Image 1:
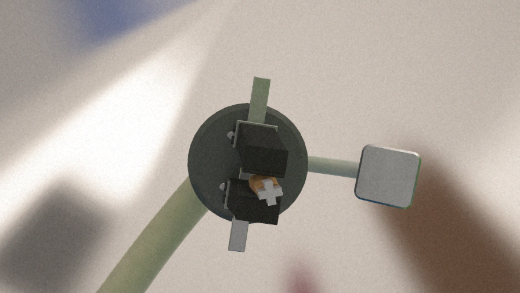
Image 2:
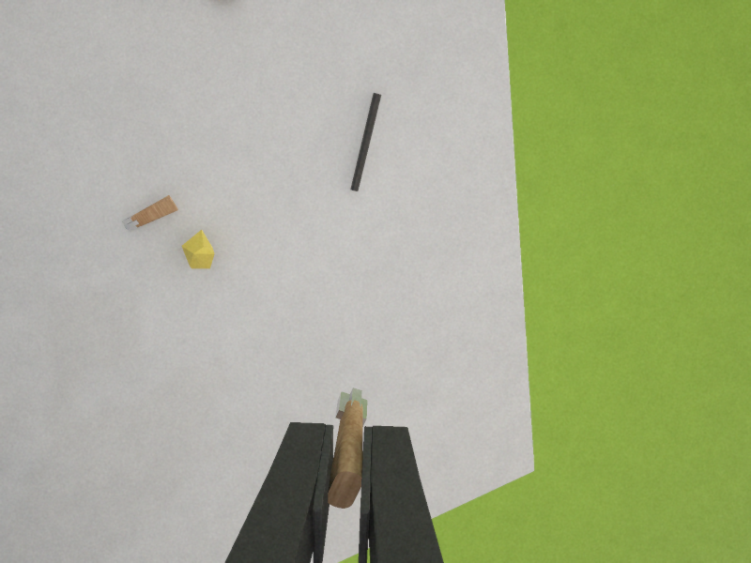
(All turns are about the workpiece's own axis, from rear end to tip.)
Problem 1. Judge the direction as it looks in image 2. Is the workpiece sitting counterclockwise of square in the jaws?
no
